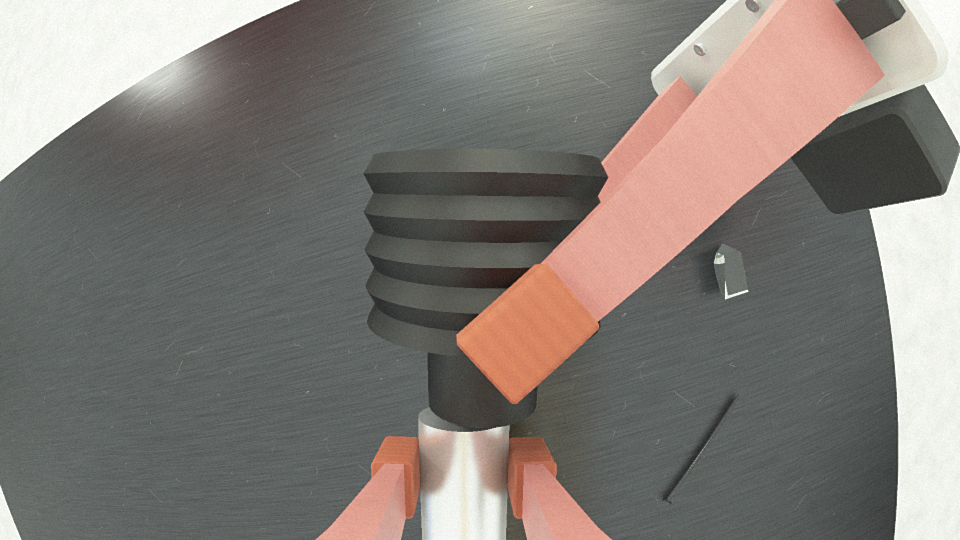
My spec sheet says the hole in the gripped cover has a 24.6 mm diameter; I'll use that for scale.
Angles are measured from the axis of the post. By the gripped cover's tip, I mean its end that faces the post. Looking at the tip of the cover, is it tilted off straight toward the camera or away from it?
Away
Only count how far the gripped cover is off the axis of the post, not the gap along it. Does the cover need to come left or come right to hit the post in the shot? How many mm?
Left, 5 mm
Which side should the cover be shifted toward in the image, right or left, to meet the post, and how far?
Left, 5 mm
